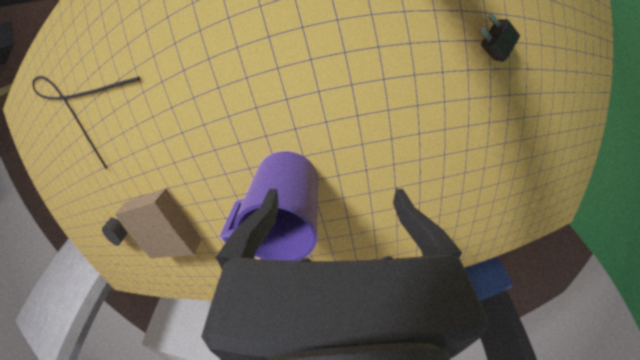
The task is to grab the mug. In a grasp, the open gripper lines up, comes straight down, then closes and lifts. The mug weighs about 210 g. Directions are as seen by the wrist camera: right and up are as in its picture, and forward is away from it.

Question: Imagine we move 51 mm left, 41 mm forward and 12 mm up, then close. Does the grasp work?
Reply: No

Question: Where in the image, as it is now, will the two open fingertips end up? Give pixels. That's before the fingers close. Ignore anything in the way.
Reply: (230, 178) and (319, 178)

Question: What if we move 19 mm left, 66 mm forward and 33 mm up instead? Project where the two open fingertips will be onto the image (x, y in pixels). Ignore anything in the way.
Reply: (270, 157) and (353, 157)

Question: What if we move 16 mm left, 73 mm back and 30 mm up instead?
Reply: (208, 133) and (412, 132)

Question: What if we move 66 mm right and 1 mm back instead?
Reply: (375, 196) and (471, 194)

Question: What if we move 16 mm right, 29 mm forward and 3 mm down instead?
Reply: (304, 197) and (401, 196)

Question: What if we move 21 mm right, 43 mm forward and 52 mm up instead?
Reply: (311, 132) and (400, 134)

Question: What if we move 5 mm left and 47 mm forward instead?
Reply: (281, 192) and (371, 192)

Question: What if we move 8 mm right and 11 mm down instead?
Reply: (290, 212) and (404, 211)

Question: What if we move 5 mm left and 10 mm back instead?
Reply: (267, 197) and (390, 197)
